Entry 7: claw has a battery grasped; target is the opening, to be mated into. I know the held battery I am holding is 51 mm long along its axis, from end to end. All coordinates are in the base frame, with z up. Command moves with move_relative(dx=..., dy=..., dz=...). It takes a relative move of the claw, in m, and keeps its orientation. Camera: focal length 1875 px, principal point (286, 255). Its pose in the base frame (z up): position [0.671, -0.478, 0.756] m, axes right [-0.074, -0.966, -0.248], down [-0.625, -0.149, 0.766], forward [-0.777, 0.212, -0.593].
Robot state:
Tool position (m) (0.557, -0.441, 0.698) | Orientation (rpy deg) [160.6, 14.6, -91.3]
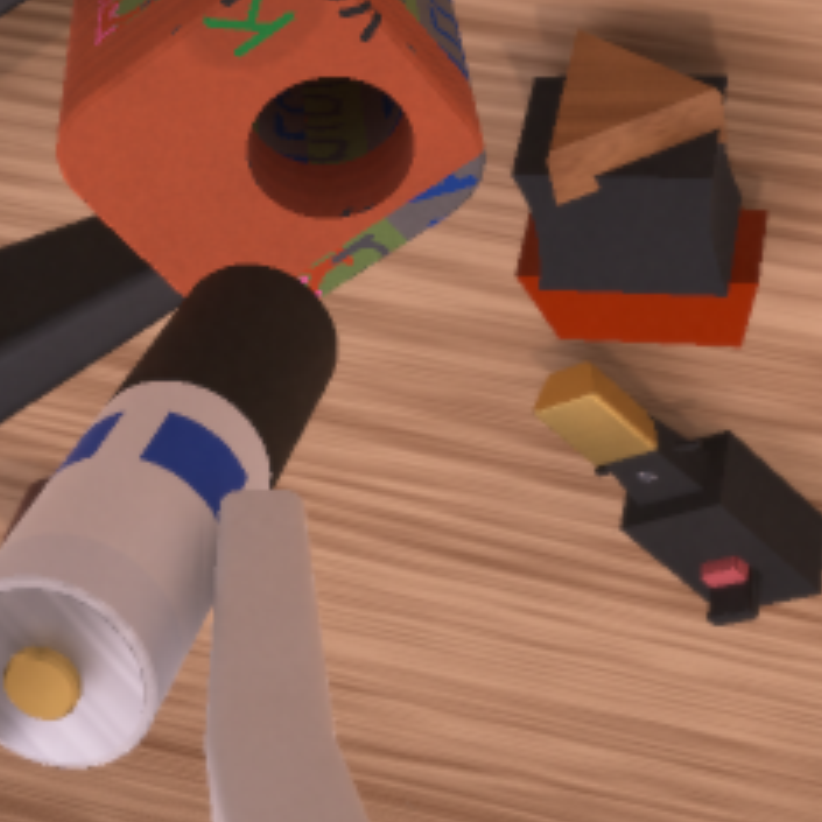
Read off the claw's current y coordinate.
-0.441
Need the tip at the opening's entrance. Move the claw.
move_relative(dx=-0.010, dy=0.002, dz=-0.031)
